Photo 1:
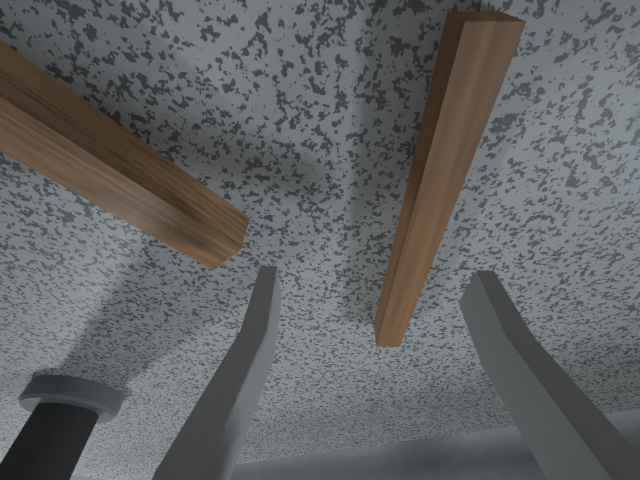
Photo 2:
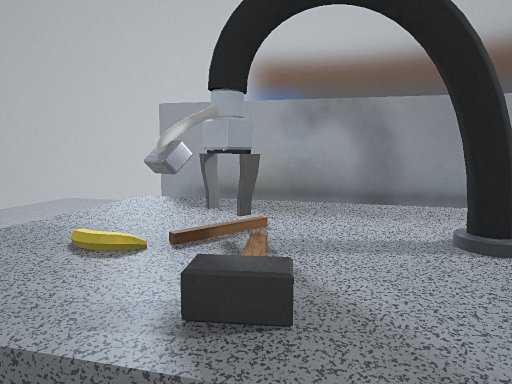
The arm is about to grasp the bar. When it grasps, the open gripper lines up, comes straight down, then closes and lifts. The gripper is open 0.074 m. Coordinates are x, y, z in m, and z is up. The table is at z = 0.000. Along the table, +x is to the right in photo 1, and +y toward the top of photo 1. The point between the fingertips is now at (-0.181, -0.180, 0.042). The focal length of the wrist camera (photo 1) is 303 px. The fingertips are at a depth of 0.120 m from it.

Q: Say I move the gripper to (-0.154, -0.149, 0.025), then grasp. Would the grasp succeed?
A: No

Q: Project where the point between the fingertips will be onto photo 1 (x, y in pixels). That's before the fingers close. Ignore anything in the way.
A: (454, 197)

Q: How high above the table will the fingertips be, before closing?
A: 0.025 m

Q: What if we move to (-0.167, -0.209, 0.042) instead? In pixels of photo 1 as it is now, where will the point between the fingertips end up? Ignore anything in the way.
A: (396, 324)

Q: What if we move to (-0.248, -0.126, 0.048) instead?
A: (143, 175)
